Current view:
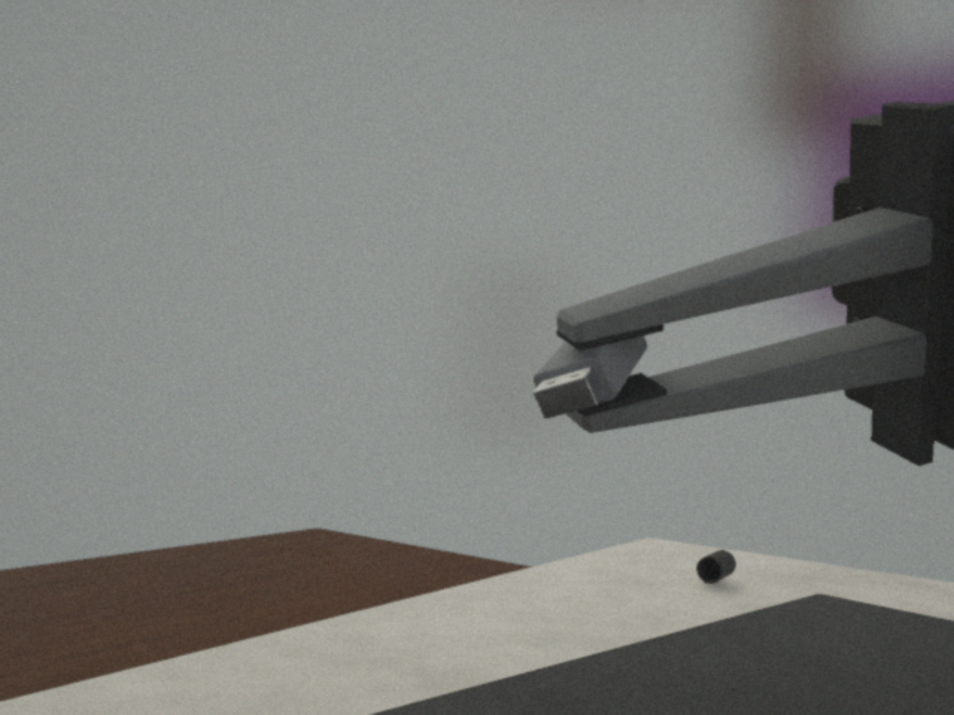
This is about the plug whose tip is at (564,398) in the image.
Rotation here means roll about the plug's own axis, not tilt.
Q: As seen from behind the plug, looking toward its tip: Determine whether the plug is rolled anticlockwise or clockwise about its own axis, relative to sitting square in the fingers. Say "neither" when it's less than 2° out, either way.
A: Clockwise
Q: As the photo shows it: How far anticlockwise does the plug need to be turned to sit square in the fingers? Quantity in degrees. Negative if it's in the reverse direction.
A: -19
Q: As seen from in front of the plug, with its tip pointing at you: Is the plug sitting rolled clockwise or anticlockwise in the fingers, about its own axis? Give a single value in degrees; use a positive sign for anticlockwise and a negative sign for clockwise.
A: 19
